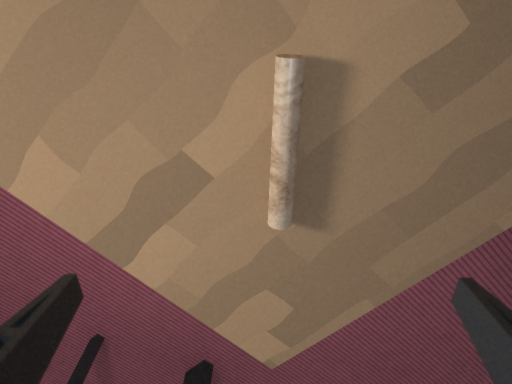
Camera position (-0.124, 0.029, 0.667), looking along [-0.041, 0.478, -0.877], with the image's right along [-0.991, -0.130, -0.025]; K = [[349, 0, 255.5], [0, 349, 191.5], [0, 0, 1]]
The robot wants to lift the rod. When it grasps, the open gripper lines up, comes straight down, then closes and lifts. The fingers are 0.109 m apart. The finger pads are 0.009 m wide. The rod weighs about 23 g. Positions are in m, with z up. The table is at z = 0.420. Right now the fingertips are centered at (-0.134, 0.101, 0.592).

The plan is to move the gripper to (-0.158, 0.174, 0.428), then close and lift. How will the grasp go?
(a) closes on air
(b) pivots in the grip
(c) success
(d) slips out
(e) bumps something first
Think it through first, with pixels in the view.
Open fingertips: (213, 211) and (349, 211)
Their height above the table: 0.008 m
Way in: clear.
The fingers overlap it by 0.012 m from their tips.
Width at the pads: 0.019 m
Once gripped, the pads press on it head-on.
Weight: about 23 g
Center of mass: (284, 149), 0.054 m horizontally from the middle of where it's gripped
The pads can hold that.
Answer: c
